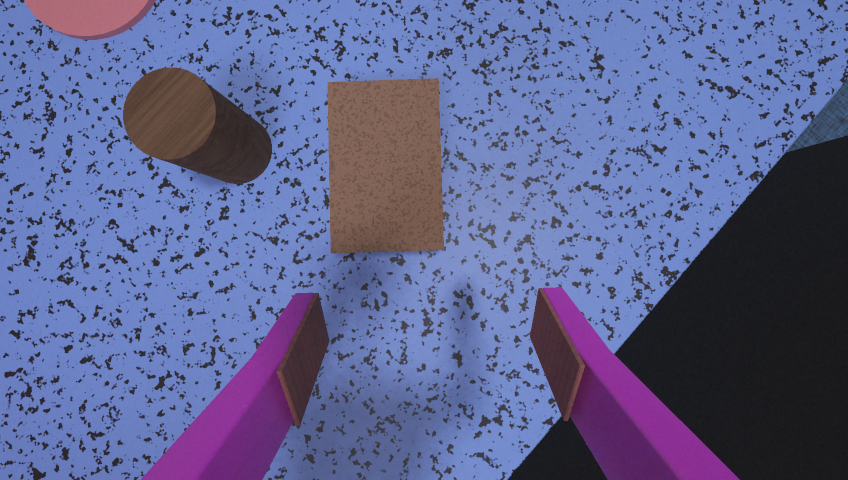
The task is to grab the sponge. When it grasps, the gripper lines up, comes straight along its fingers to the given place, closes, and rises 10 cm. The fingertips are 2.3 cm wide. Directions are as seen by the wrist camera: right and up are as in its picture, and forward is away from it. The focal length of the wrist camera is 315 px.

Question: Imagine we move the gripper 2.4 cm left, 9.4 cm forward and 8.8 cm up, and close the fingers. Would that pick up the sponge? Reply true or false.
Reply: true
